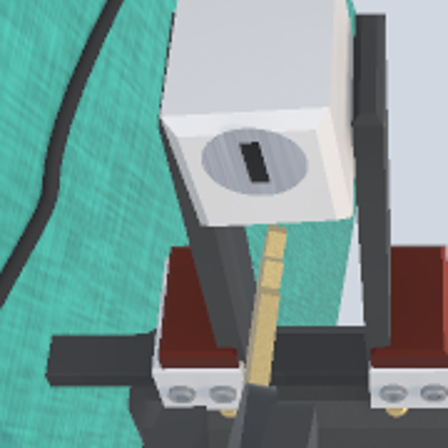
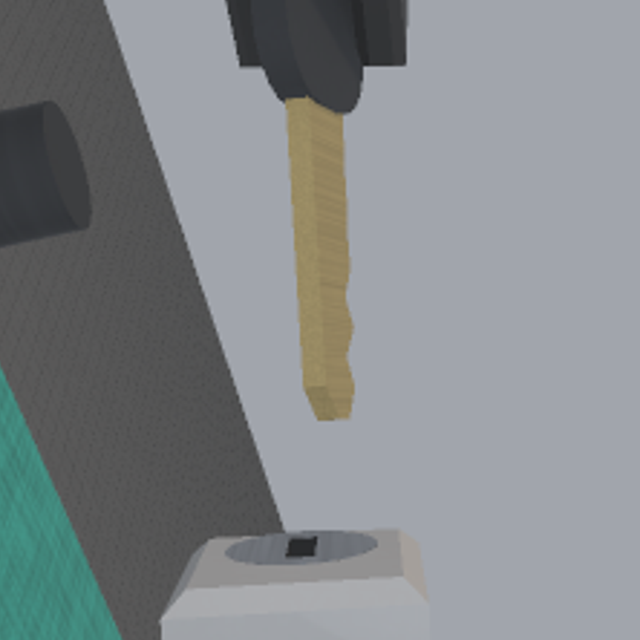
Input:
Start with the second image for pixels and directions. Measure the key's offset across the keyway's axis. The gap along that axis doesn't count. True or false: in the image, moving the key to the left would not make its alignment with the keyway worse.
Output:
True
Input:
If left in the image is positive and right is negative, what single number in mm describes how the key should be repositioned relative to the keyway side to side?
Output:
+3.6 mm
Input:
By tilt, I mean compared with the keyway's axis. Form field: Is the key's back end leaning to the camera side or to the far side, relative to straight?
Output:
The back end leans 9° to the far side.
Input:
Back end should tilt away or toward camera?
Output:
toward
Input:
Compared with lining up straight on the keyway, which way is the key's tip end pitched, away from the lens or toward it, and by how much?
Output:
Toward the lens, 9°
